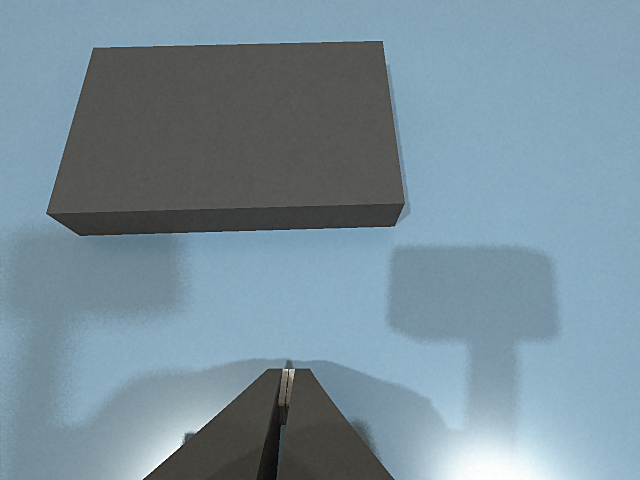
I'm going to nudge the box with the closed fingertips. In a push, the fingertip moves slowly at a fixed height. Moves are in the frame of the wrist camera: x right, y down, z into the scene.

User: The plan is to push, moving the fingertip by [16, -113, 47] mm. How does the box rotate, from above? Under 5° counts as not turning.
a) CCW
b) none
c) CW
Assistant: a
